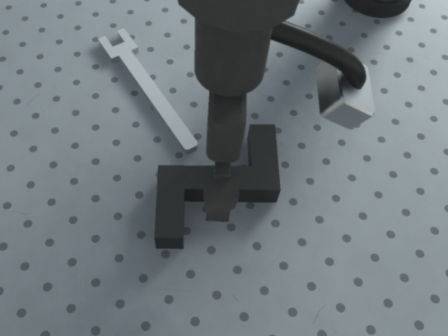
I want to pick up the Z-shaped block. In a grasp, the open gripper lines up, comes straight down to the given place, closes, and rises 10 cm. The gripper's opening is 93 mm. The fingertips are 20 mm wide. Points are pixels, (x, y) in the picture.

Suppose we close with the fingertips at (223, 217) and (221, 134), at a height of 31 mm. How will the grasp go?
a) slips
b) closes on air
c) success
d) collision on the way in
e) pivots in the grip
b
